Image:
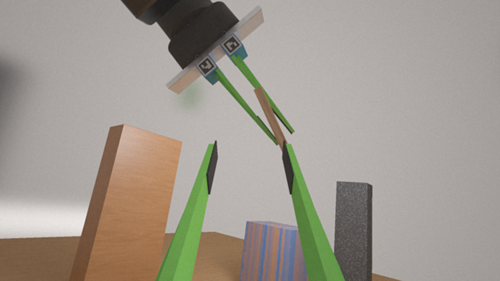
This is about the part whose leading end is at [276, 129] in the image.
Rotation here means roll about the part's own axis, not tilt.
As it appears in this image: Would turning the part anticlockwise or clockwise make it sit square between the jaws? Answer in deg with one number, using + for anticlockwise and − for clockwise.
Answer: 14
